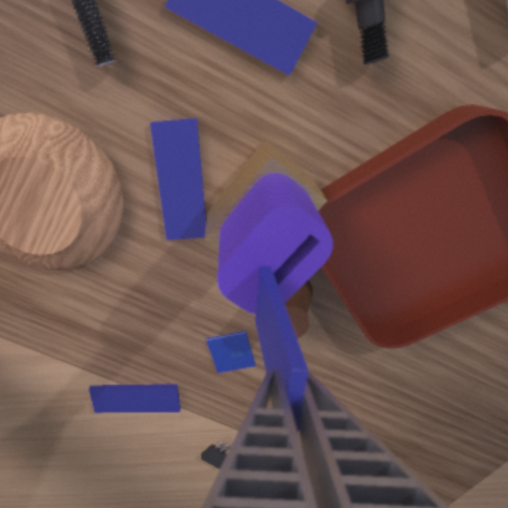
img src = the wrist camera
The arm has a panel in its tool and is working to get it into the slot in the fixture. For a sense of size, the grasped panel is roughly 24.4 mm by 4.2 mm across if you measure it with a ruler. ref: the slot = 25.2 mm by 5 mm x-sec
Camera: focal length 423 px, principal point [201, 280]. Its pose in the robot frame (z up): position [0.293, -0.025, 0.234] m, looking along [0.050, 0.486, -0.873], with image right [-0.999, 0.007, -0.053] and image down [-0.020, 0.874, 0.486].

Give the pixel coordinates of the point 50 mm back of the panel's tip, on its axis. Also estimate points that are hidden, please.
[283, 370]
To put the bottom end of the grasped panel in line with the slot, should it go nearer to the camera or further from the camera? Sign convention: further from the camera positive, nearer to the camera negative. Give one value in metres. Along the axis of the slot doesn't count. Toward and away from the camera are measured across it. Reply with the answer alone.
-0.0108
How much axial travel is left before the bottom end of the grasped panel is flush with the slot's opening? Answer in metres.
0.0011 m
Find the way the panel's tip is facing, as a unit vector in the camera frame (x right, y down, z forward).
[0.01, -0.42, 0.91]
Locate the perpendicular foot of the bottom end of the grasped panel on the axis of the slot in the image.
[293, 262]
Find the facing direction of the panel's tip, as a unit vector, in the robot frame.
[0.05, 0.07, -1.00]
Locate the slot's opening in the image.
[292, 261]
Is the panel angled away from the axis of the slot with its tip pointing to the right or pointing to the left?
left
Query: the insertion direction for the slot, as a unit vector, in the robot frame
[0.00, 0.00, -1.00]
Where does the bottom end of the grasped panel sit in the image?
[262, 293]
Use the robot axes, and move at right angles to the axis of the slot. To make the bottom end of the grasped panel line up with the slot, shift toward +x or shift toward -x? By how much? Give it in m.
-x, 0.0108 m
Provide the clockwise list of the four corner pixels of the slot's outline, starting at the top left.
[310, 233], [320, 241], [276, 287], [266, 280]
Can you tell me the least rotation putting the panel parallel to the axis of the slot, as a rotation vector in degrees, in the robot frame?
[-4, 3, 0]
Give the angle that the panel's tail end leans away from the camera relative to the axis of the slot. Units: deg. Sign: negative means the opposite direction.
-3.4
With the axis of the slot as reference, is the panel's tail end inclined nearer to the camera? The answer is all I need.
yes
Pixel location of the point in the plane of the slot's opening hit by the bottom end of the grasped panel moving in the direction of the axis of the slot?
[262, 292]
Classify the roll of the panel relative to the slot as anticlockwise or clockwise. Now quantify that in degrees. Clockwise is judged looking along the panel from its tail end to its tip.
anticlockwise, 34.4 degrees
